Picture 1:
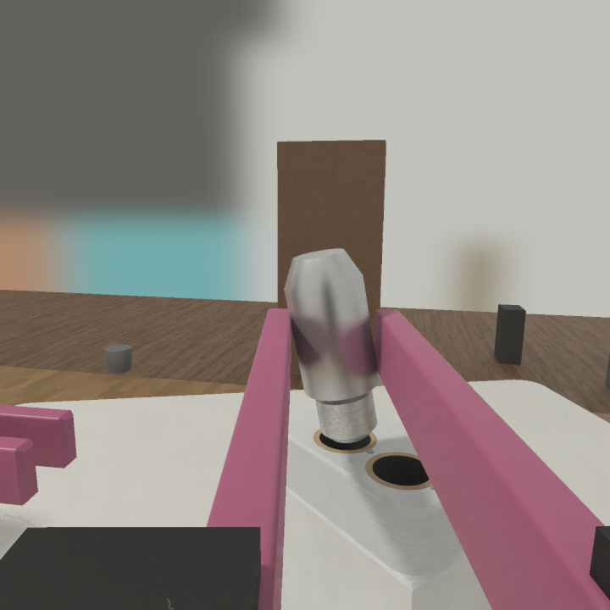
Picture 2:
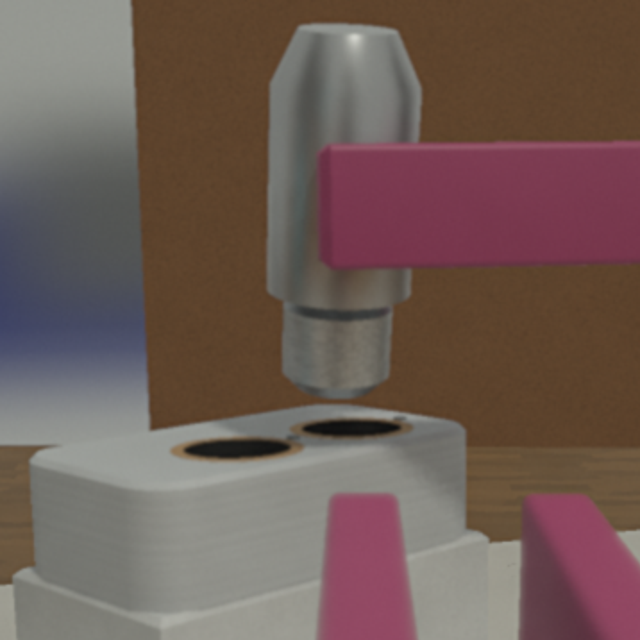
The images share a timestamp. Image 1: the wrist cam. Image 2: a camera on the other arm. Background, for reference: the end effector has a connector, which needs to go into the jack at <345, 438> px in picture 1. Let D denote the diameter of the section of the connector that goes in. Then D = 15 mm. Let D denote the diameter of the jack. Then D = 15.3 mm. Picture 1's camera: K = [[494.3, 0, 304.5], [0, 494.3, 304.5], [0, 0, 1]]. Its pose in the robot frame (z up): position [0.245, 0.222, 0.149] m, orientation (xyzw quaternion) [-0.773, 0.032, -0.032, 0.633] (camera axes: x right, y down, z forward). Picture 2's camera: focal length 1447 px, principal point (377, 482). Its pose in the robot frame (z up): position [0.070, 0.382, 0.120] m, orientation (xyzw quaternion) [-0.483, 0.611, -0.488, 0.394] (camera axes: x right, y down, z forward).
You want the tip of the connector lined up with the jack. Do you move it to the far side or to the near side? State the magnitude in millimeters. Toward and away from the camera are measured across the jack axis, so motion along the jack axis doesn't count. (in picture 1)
far side, 13.9 mm
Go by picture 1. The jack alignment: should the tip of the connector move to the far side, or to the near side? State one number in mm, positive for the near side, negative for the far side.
-13.9
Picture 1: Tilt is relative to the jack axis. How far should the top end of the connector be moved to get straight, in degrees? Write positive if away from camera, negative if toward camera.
+3°
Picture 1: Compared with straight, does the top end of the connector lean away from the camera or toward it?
toward
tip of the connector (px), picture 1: (350, 432)
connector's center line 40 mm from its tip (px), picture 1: (324, 287)
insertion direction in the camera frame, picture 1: [-0.01, 0.98, 0.20]
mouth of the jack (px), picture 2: (237, 448)
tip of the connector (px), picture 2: (335, 386)
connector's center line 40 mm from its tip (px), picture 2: (345, 95)
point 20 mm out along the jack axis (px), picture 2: (233, 306)
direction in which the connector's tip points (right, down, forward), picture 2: [-0.05, 0.92, 0.39]
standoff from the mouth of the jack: 8.5 mm
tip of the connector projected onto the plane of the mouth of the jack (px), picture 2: (336, 445)
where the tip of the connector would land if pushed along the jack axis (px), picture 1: (349, 462)
